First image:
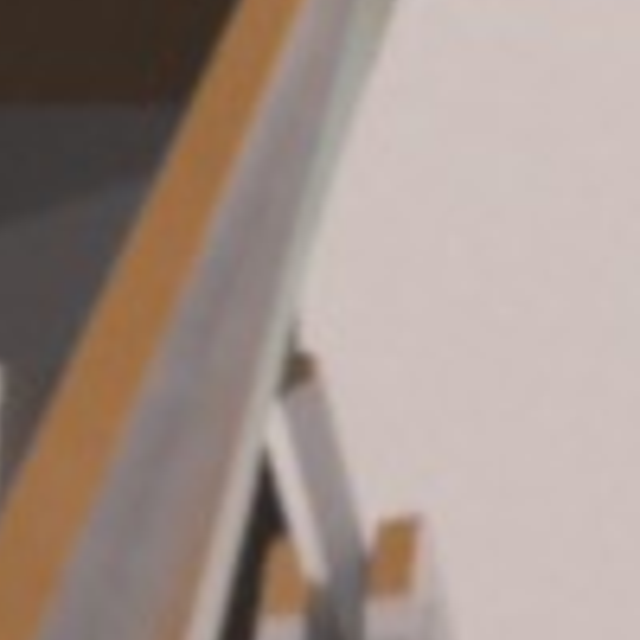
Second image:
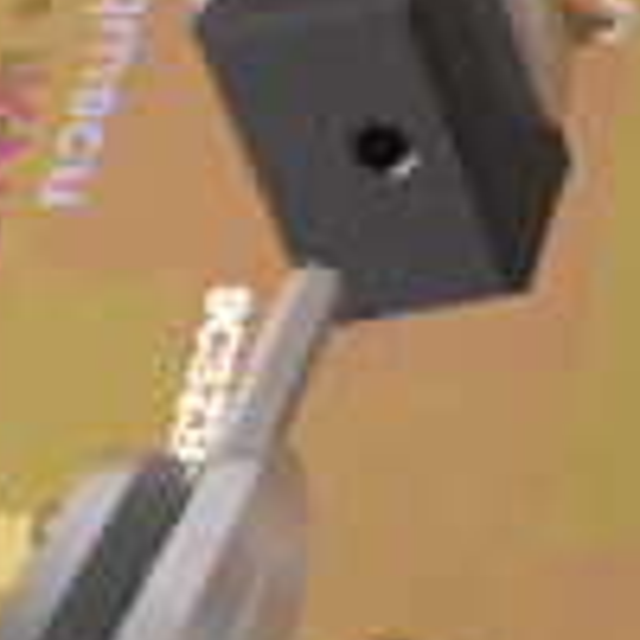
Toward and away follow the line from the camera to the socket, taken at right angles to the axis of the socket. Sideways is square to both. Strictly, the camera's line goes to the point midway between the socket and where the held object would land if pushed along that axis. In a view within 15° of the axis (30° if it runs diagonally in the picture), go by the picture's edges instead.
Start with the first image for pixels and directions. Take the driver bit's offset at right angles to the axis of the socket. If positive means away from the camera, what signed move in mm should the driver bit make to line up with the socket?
+1.3 mm
